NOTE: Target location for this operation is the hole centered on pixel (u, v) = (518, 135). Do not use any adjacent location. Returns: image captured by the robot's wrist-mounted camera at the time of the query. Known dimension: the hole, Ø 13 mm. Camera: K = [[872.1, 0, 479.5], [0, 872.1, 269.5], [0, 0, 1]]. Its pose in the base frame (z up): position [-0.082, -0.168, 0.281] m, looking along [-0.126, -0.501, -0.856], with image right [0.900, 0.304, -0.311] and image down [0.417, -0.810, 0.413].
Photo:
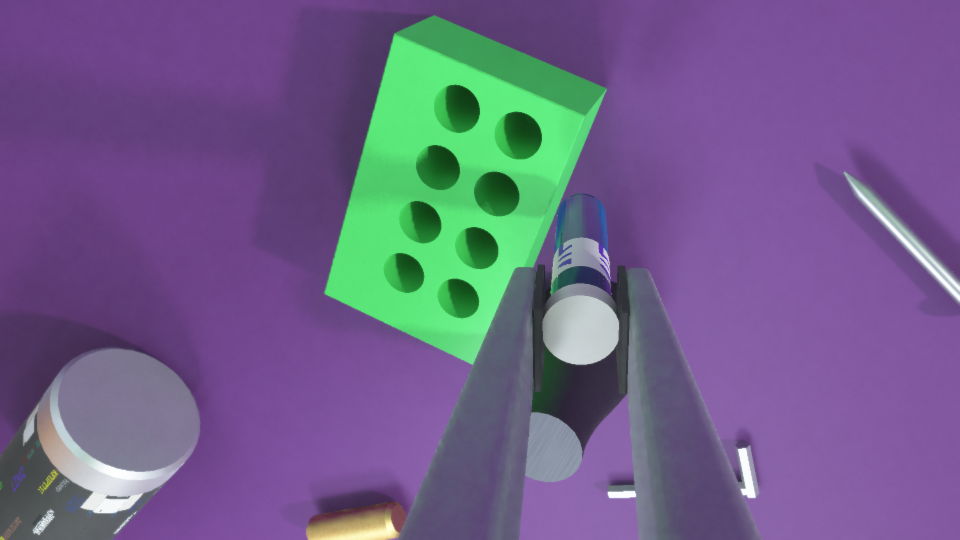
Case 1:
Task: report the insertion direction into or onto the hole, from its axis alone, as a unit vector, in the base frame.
[0.00, 0.00, -1.00]

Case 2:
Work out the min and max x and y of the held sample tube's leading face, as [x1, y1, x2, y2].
[559, 194, 603, 235]

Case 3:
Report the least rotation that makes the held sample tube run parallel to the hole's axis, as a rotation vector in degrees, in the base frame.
[5, -11, 0]

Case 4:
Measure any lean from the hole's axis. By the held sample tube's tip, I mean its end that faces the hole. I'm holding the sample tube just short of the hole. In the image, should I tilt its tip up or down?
Up

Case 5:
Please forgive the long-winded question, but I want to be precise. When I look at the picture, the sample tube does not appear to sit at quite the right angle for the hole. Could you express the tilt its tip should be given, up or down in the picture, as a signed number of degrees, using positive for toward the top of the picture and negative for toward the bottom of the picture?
+2°

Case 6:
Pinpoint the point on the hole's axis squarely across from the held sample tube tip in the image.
(507, 146)

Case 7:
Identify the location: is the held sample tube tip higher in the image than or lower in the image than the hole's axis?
Lower

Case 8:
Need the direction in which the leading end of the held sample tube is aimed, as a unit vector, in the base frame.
[-0.19, -0.09, -0.98]

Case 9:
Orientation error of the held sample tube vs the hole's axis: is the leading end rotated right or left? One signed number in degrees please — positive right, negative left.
-12

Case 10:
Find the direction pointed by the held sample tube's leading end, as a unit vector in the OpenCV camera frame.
[0.11, -0.41, 0.91]

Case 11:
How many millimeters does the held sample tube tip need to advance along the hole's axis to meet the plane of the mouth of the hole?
9.9 mm

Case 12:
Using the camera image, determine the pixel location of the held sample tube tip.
(581, 215)

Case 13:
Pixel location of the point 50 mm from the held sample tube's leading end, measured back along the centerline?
(580, 301)

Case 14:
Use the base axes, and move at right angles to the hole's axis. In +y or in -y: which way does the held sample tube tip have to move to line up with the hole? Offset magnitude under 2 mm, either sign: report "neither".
+y

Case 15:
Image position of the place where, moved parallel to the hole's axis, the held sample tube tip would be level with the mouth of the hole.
(589, 201)

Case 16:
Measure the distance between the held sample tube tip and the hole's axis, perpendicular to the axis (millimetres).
25.6 mm
